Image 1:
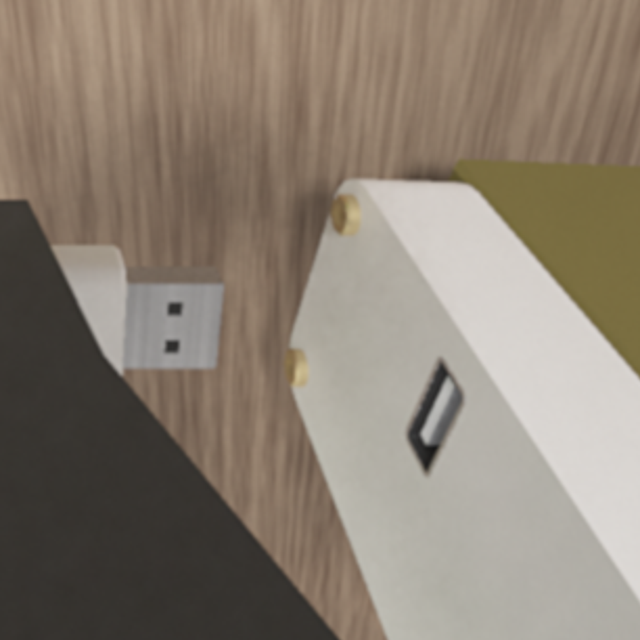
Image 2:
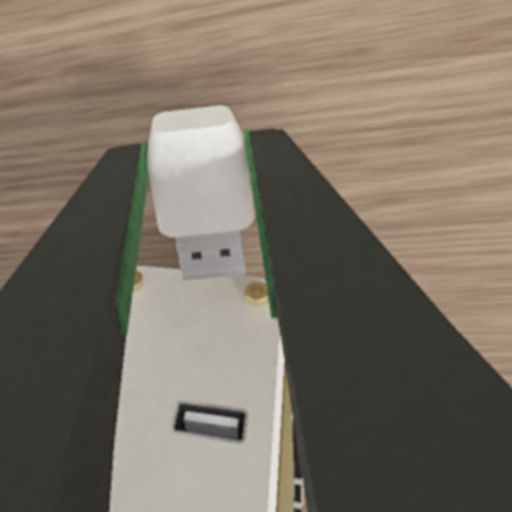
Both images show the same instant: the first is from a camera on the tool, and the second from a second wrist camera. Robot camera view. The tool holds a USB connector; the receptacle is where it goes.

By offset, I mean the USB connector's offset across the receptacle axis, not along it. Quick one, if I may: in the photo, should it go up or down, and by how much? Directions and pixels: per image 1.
Down, 10.3 mm
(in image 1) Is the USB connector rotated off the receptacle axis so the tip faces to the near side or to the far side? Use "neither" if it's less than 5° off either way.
neither
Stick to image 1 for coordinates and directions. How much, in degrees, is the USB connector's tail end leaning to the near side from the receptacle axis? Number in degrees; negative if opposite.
-2.0
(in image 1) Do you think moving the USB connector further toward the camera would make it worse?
No
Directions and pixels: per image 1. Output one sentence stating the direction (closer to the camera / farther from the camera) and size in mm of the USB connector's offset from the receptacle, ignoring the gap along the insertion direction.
The USB connector is 9.5 mm farther from the camera.
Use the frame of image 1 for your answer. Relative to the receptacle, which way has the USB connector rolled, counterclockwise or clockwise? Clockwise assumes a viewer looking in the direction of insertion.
counterclockwise
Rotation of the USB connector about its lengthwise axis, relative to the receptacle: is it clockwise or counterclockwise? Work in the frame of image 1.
counterclockwise
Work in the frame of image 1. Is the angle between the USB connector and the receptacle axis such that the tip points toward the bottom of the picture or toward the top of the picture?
up
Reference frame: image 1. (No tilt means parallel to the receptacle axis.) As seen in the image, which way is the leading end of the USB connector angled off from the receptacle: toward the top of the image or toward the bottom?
top
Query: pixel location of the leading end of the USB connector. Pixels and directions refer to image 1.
[215, 317]
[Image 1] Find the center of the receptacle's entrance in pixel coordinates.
[433, 417]
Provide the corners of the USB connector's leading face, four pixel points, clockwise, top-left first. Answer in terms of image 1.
[215, 265], [224, 284], [216, 369], [207, 347]
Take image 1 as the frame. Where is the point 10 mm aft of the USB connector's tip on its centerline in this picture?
[135, 317]
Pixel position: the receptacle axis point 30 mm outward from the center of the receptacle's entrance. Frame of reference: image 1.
[161, 408]
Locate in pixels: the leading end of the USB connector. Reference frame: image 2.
[214, 269]
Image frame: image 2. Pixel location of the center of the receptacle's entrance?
[209, 421]
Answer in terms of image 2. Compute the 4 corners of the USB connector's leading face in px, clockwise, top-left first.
[183, 263], [244, 257], [246, 275], [182, 281]
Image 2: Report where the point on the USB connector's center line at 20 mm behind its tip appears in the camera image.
[200, 181]
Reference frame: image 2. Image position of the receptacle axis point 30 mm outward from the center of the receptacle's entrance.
[196, 291]
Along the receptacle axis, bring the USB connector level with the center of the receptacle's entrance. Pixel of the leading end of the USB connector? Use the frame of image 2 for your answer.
[221, 350]
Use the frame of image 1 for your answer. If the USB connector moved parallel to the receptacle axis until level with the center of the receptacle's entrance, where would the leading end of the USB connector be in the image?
[381, 323]
